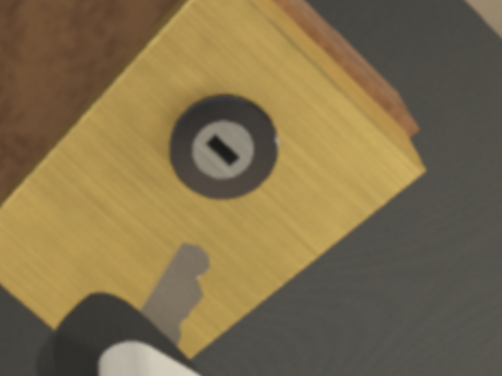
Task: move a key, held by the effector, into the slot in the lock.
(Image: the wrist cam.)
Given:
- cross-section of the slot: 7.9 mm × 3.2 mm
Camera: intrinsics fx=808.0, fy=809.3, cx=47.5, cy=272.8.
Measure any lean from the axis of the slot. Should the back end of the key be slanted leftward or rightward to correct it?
It should be slanted rightward.
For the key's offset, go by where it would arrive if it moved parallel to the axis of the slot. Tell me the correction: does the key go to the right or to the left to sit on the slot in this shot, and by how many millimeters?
To the right, 2 millimeters
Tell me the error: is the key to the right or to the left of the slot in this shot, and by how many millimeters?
To the left, 2 millimeters
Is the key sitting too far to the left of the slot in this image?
Yes
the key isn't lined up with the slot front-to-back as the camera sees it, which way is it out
forward, toward the camera
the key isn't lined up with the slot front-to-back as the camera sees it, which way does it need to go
back, away from the camera
